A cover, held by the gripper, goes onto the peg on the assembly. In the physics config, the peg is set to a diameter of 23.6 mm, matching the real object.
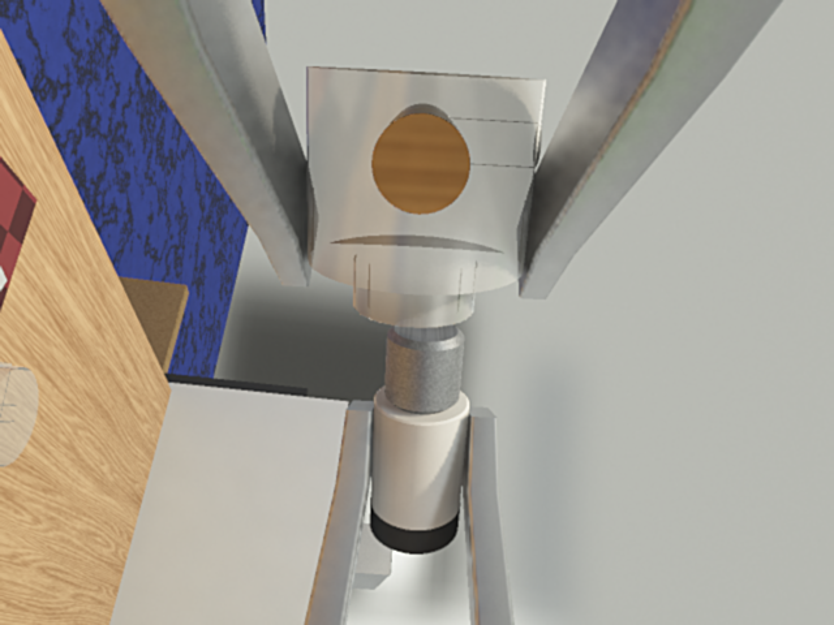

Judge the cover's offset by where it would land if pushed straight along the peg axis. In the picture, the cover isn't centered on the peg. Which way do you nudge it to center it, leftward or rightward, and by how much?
Rightward, 4.1 mm
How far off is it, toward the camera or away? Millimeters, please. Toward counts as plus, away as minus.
+11.1 mm
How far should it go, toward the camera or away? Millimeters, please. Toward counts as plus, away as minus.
-11.1 mm
